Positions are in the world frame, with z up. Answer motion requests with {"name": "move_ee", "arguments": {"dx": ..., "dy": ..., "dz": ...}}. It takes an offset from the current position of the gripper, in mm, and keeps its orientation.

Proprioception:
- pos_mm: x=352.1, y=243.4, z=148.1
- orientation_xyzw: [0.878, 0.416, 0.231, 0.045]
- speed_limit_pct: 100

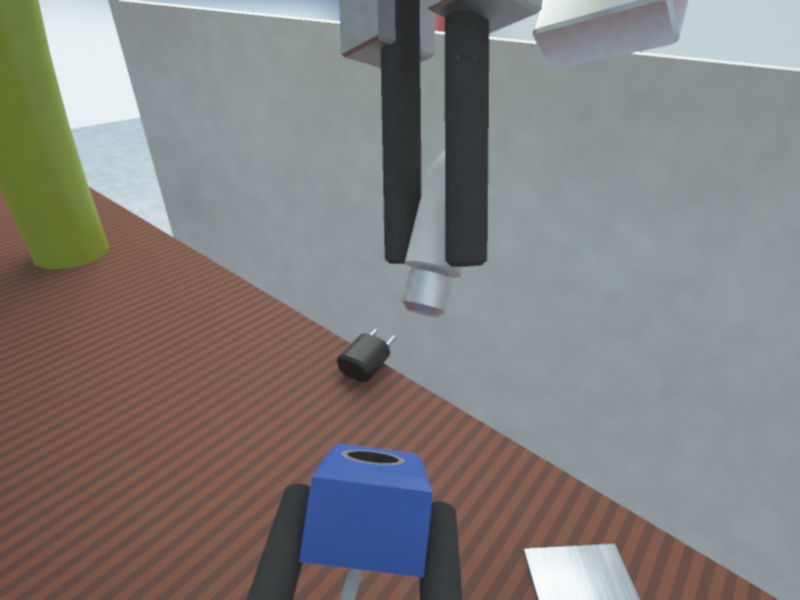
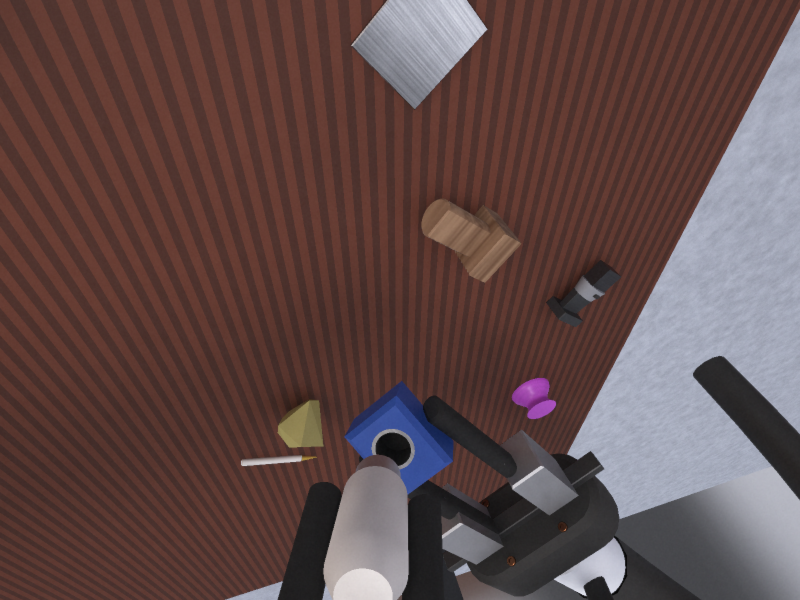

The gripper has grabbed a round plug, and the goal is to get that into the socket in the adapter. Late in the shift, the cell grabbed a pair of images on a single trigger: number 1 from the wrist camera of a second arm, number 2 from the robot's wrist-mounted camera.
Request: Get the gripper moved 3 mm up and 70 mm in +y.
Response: {"name": "move_ee", "arguments": {"dx": 0.0, "dy": 70.0, "dz": 3.0}}
